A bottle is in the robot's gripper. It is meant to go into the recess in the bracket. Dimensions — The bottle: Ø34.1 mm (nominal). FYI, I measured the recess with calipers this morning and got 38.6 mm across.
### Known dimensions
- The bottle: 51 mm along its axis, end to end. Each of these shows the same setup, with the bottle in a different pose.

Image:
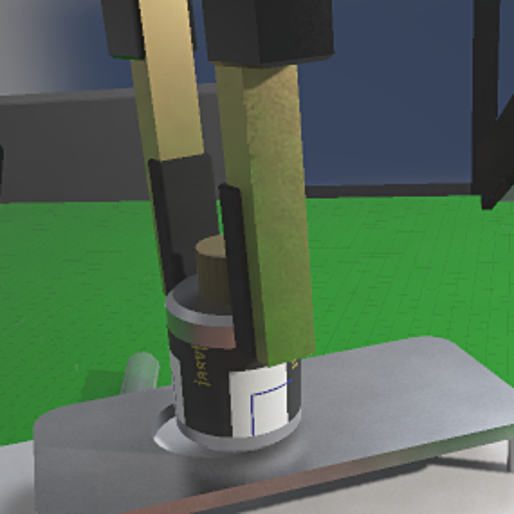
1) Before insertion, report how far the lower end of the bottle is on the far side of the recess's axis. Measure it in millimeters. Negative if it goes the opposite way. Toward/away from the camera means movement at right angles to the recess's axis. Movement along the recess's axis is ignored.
-3.7
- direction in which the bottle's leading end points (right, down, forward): [0.03, 0.90, 0.44]

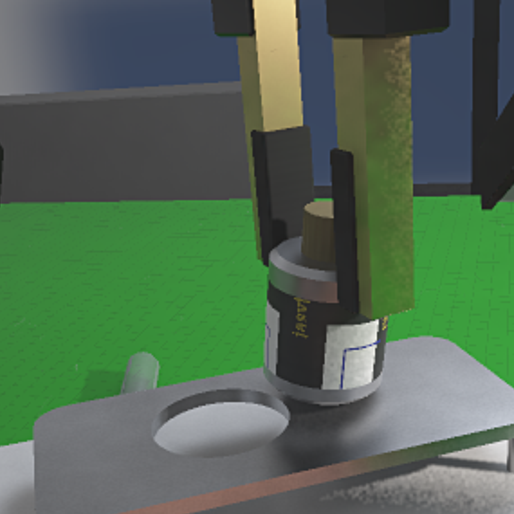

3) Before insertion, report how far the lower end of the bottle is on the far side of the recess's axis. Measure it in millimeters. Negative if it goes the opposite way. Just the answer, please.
13.0
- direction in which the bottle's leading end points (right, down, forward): [-0.05, 0.91, 0.41]

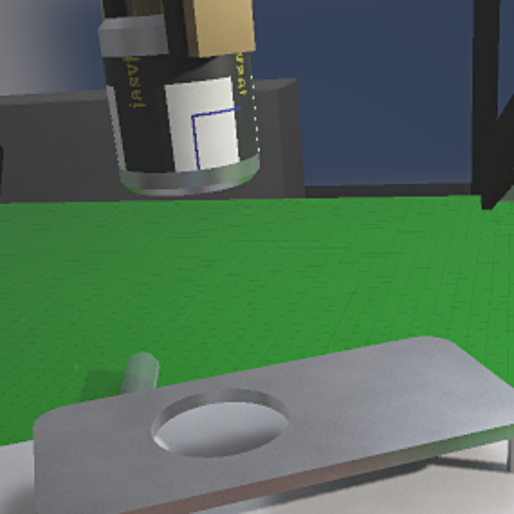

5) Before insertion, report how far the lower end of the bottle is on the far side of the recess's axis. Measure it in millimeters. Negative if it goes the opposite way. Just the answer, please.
0.0
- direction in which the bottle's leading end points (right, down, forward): [0.09, 0.92, 0.38]

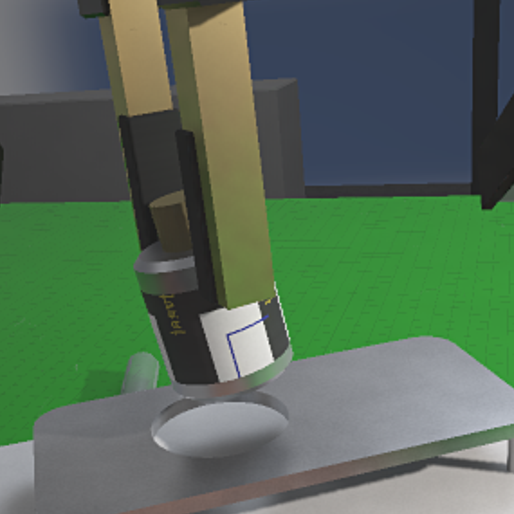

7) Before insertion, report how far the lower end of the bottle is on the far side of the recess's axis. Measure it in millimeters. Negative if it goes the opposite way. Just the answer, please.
1.7
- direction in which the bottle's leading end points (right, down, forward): [0.25, 0.90, 0.34]

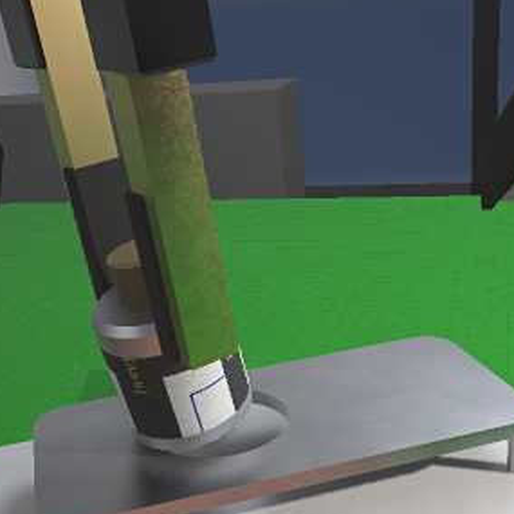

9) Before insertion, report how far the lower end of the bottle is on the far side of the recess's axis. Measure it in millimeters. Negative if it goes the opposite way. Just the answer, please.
-0.2
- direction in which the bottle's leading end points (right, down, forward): [0.21, 0.84, 0.51]
